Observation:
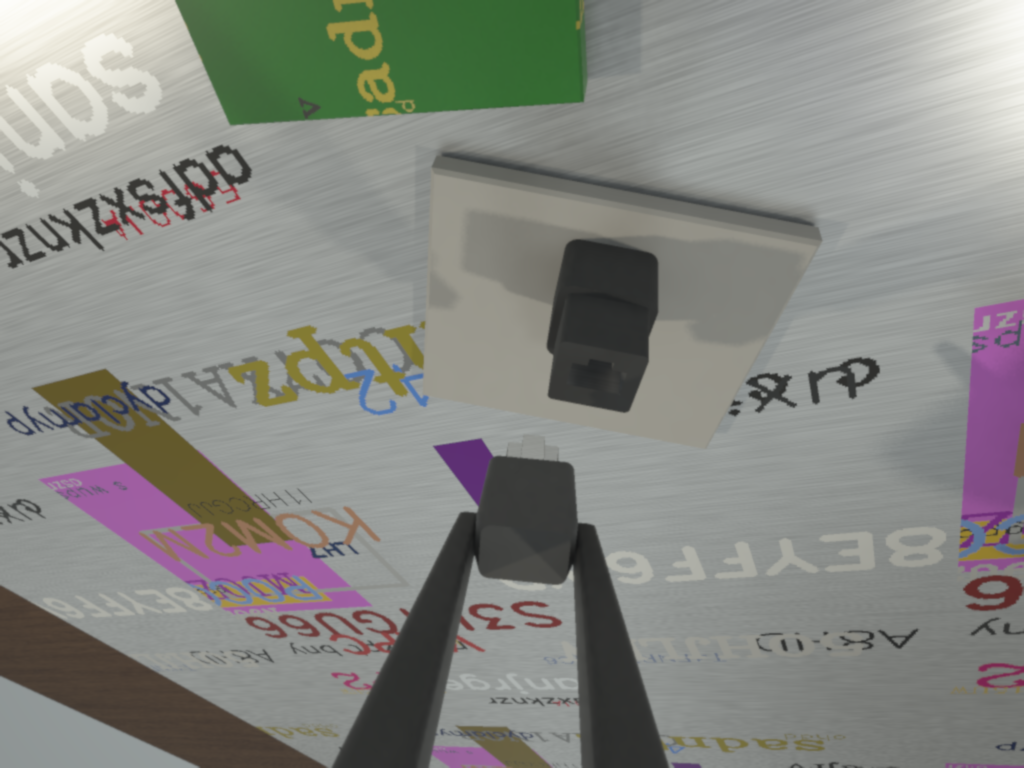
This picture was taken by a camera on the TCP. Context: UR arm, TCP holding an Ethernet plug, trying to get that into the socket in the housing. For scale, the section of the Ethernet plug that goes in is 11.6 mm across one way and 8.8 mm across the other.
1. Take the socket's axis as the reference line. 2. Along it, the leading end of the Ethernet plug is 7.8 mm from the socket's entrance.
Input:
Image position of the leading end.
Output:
(532, 456)
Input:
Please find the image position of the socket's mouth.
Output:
(596, 378)
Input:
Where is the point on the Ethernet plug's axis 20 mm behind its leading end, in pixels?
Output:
(529, 494)
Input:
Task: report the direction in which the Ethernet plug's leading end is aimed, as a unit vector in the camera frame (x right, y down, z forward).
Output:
[0.06, -0.28, 0.96]
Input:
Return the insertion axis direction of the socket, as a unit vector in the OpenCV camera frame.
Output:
[0.14, -0.72, 0.68]
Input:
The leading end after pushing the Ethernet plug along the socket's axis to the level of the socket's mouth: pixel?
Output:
(536, 431)
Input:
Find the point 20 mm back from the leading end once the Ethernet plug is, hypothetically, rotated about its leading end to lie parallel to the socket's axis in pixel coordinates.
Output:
(520, 531)
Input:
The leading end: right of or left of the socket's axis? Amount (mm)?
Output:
Left, 12.1 mm
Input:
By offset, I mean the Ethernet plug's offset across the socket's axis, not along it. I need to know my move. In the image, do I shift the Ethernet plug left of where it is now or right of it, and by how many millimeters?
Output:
Right of it, 12.1 mm
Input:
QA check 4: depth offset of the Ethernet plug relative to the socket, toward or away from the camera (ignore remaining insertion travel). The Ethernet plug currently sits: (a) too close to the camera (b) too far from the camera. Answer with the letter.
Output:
b
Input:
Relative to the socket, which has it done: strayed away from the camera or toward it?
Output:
away
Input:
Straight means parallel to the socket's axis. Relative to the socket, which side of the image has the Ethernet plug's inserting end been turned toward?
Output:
Left
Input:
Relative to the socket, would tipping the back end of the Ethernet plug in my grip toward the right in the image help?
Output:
No
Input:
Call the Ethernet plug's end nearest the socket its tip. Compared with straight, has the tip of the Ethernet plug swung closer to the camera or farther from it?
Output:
farther
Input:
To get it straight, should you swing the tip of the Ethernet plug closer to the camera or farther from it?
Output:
closer
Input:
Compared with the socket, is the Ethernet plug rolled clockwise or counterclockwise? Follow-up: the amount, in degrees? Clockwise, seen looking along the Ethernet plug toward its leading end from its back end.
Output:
Counterclockwise, 6°
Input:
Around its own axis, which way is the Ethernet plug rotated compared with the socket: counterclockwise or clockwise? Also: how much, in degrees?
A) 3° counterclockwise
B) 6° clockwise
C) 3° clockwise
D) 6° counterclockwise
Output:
D
